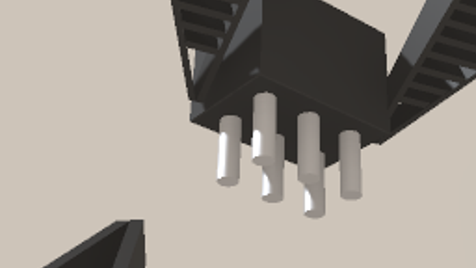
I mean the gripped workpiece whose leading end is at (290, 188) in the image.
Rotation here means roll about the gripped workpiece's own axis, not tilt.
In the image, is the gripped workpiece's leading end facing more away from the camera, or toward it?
toward
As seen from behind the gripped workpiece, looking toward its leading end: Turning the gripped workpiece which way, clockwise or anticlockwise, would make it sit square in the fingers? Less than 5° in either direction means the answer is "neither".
clockwise
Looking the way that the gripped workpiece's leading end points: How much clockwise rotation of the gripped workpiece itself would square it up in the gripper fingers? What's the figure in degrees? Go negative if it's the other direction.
16
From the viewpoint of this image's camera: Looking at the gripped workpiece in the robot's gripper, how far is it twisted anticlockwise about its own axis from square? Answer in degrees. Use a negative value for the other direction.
-16
